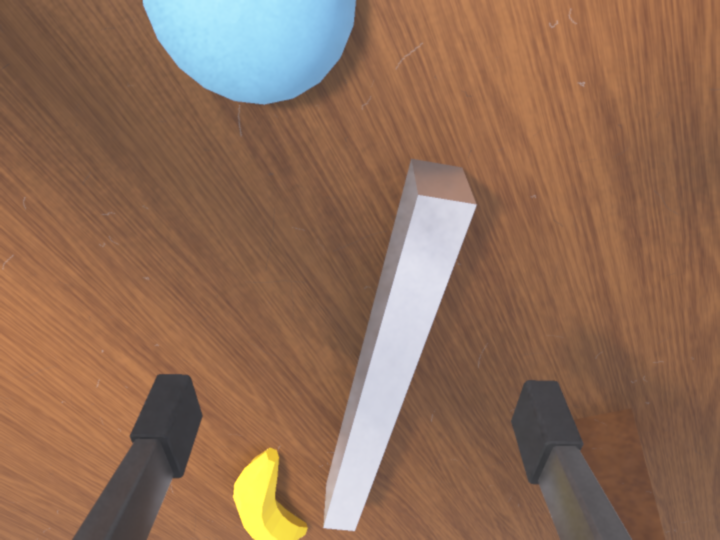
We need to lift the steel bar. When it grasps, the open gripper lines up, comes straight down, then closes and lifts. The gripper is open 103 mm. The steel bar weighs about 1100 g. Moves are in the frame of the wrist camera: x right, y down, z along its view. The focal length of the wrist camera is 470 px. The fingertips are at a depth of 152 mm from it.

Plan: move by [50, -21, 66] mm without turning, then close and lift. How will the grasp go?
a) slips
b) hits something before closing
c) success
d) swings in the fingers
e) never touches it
d

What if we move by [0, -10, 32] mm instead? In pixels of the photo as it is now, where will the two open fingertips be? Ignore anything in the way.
[225, 348] and [489, 353]

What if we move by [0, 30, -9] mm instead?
[187, 501] and [526, 507]

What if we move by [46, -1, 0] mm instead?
[340, 394] and [659, 400]

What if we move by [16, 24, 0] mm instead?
[246, 471] and [565, 476]

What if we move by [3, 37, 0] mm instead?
[206, 509] and [525, 515]

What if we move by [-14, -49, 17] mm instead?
[176, 247] and [463, 252]

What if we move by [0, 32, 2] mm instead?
[199, 493] and [514, 498]

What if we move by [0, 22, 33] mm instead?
[227, 429] and [488, 434]
